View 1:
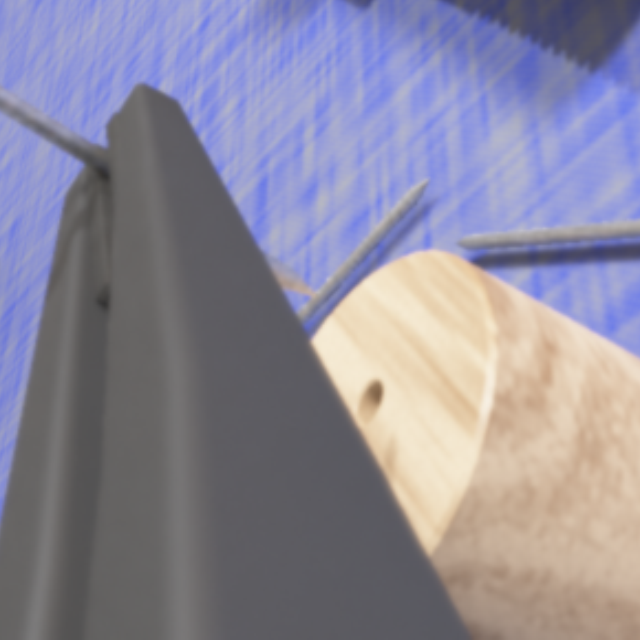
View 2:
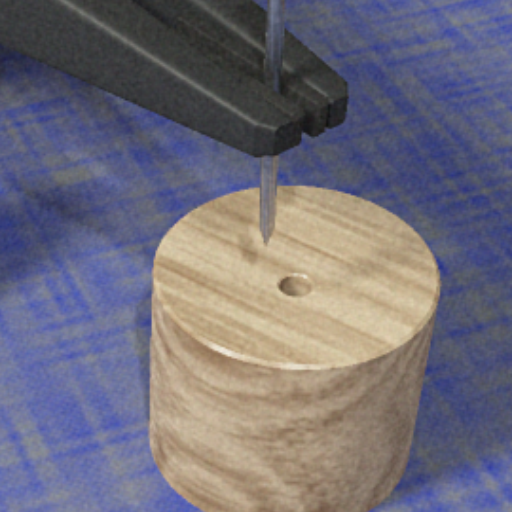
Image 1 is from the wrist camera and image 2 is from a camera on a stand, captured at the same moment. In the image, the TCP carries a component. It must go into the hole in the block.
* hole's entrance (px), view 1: (368, 402)
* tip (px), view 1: (315, 295)
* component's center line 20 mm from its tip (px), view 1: (125, 177)
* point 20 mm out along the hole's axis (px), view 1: (175, 298)
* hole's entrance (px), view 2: (295, 284)
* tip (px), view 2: (266, 244)
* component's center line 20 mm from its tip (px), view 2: (272, 101)
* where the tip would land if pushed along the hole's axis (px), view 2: (260, 308)
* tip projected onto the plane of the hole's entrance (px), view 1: (408, 346)

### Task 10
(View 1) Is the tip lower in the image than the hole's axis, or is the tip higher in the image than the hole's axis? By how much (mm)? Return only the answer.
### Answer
5.9 mm higher

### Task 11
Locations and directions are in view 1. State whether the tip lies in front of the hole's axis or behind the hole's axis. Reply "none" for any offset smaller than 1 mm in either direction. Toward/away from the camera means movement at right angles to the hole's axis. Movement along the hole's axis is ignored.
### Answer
in front

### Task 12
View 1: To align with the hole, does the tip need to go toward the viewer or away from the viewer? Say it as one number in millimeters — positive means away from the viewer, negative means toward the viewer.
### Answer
2.2

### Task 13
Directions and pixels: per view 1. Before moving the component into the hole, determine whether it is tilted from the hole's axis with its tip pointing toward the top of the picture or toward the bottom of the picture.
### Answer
down

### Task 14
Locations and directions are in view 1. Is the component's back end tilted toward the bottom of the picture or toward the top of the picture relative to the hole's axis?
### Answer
up

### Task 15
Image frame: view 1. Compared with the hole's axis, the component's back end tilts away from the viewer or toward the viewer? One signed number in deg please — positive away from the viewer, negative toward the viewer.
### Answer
-1
